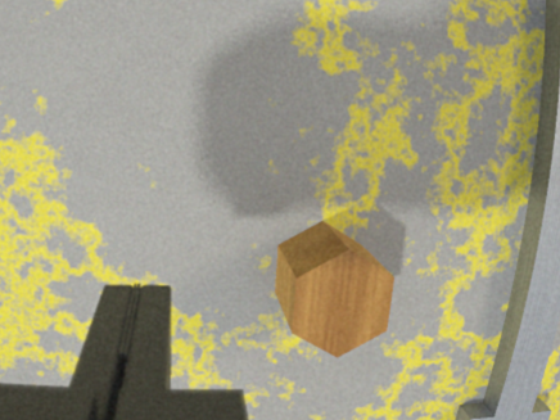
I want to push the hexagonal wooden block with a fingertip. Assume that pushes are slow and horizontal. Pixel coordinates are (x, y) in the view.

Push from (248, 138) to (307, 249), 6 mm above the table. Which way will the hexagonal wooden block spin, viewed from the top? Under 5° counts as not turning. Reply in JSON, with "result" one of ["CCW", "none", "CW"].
{"result": "none"}
